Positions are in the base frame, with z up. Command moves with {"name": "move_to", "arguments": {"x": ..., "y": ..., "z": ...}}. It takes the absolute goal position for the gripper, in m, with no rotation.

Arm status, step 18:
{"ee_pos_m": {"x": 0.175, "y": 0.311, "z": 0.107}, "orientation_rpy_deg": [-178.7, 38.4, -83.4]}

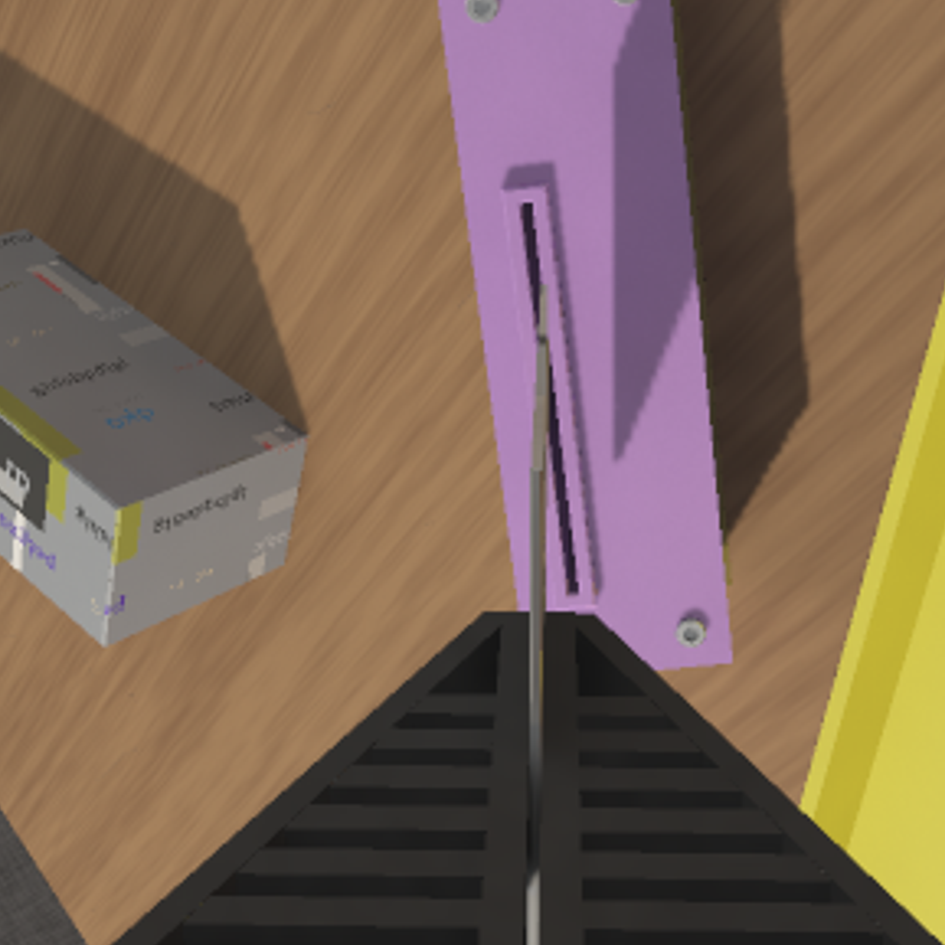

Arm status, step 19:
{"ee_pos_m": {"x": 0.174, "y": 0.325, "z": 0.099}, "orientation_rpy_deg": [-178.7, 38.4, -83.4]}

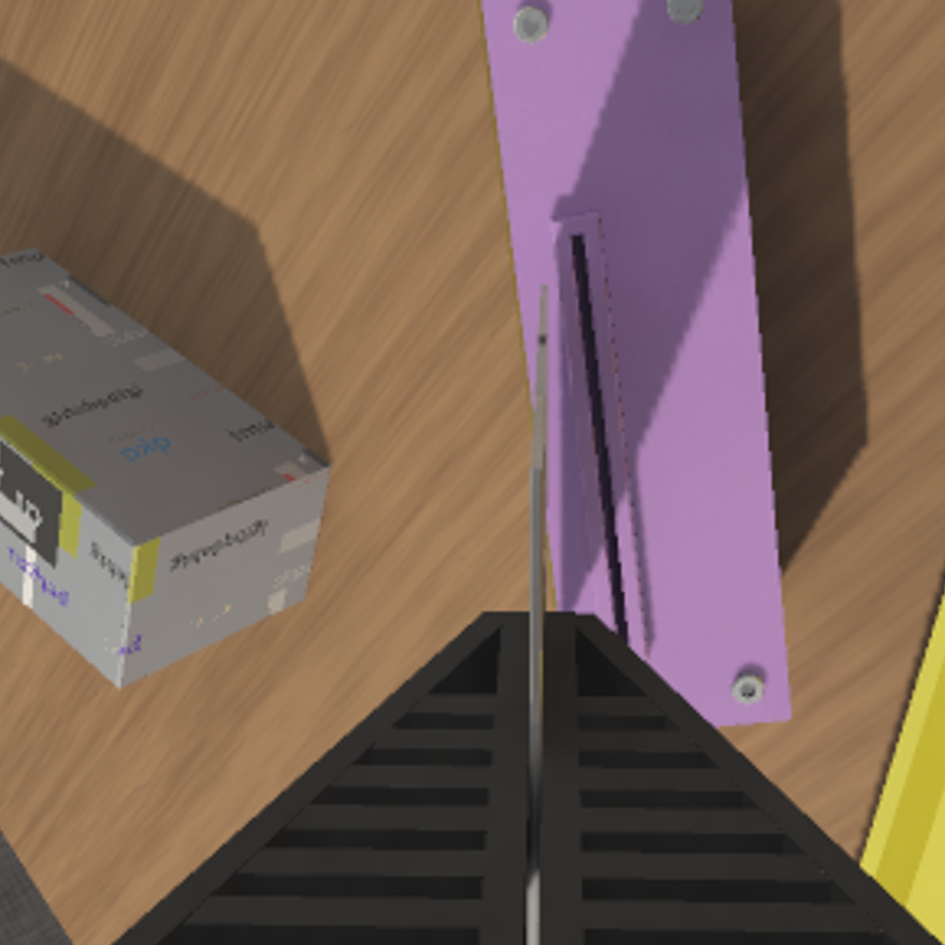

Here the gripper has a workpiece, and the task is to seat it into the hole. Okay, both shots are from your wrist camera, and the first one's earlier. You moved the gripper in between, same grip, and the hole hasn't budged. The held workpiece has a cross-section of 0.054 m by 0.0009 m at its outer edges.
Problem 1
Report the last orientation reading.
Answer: [-178.7, 38.4, -83.4]

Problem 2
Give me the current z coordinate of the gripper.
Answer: 0.099
